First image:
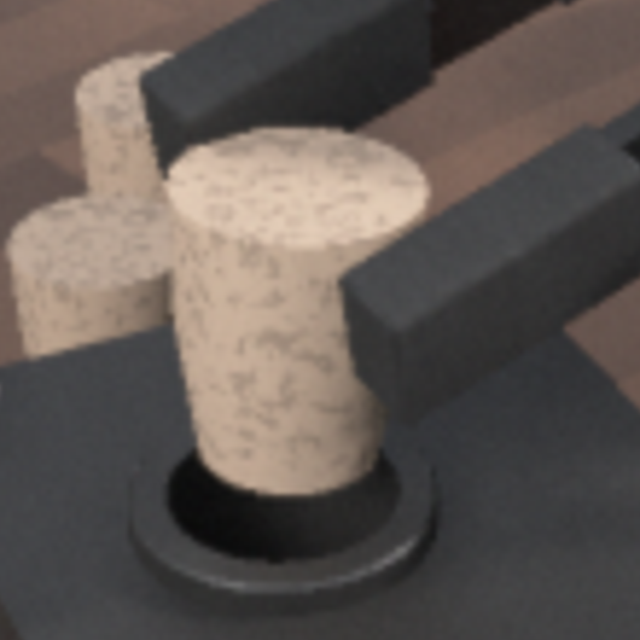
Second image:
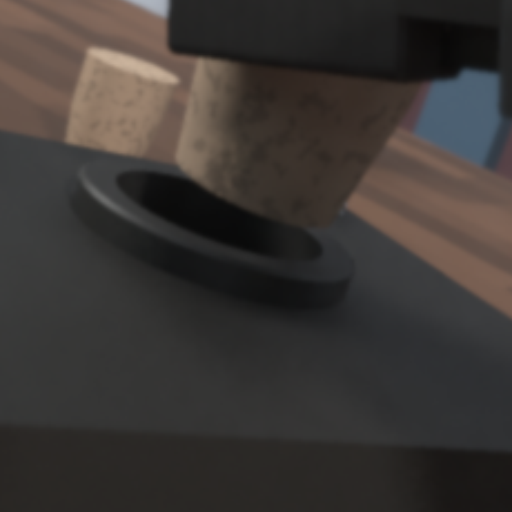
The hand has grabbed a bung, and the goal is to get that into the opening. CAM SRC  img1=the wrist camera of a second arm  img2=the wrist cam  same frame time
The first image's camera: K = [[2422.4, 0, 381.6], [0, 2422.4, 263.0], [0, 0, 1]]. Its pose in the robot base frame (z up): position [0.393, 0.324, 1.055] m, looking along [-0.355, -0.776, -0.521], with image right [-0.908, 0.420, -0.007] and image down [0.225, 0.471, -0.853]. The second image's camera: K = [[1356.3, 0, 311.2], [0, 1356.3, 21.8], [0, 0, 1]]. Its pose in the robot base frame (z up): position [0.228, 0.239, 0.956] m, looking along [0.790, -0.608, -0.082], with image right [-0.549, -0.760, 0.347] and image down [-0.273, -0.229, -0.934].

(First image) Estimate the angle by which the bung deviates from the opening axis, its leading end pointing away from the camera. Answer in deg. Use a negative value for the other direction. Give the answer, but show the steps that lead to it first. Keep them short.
If it were straight, the bung would be seen about 54° from end-on
It's seen about 57° from end-on
Its top leans 57 - 54 = 3° farther from the camera, so its leading end points closer to the camera
So: -3
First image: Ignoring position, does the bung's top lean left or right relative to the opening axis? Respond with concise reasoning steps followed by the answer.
Leading end at (289, 443)
20 mm back along its center line: (295, 244)
If it were straight, that would be at (282, 249)
The difference has a component of 13.0 px right
At about 11.87 px/mm, that's 13.0 / 11.87 = 1.1 mm
Its top leans asin(1.1 / 20) = 3° that way, so its leading end points left
So: right
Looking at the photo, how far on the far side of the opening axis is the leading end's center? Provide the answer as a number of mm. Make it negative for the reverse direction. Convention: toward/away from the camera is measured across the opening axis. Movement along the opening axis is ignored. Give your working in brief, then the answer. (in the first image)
The first image: leading end at (289, 443), opening at (282, 489)
The second image: leading end at (254, 188), opening at (220, 213)
Let g be the gap along the axis, d the offset away from the first image's camera, and s the offset to the right in the first image
s ≈ 0.7 mm
In the first image it looks 4.1 mm out along the axis: 0.8 g + 0.6 d = 4.1
In the second image it looks 2.2 mm across the axis (right is positive): 0.97 d + 0.26 s = 2.2
Solving: g = 3.6 mm, d = 2.1 mm
So: 2.1
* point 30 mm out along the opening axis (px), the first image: (272, 195)
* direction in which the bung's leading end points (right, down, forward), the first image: [-0.05, 0.87, 0.48]
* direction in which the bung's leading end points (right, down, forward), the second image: [-0.39, 0.91, 0.12]
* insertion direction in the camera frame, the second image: [-0.35, 0.93, 0.08]
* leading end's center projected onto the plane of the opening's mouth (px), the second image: (242, 222)
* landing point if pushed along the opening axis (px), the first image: (290, 474)
